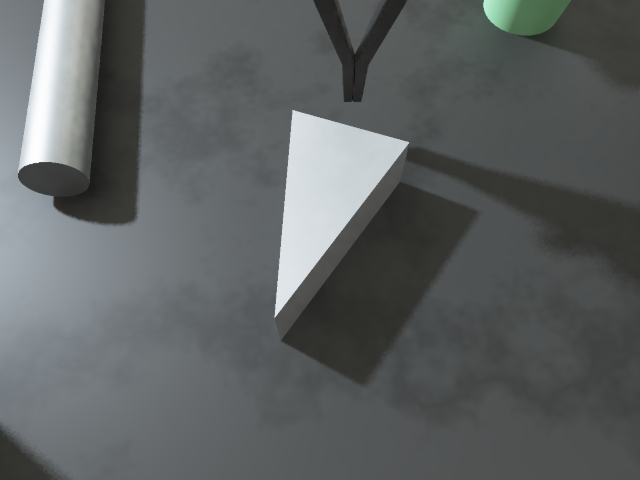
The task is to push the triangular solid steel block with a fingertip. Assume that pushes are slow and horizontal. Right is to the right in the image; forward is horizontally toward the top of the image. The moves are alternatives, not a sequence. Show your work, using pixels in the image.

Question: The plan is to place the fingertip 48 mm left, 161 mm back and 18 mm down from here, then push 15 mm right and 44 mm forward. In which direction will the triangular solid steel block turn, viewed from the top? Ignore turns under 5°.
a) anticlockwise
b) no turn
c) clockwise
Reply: Center of mass: [327, 202]
Path: [260, 381] to [293, 295]
Looking along the push, its line passes 1 mm right of the center of mass.
That leaves almost no lever to turn it.
Answer: b

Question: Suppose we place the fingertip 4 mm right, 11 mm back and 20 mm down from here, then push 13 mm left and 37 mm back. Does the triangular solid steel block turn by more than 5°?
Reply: Center of mass: [327, 202]
Path: [357, 132] to [337, 185]
Looking along the push, its line passes 1 mm left of the center of mass.
That leaves almost no lever to turn it.
Answer: No

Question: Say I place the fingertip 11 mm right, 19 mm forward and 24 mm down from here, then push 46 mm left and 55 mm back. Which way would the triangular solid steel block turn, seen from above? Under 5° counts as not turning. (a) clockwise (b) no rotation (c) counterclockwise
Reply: Center of mass: [327, 202]
Path: [367, 96] to [293, 171]
Looking along the push, its line passes 32 mm right of the center of mass.
Pushing on the right turns it counterclockwise.
Answer: c

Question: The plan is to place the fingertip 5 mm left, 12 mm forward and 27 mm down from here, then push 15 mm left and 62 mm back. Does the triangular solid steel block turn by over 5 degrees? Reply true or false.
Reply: Center of mass: [327, 202]
Path: [342, 108] to [318, 193]
Looking along the push, its line passes 8 mm right of the center of mass.
Pushing on the right turns it counterclockwise.
Answer: true
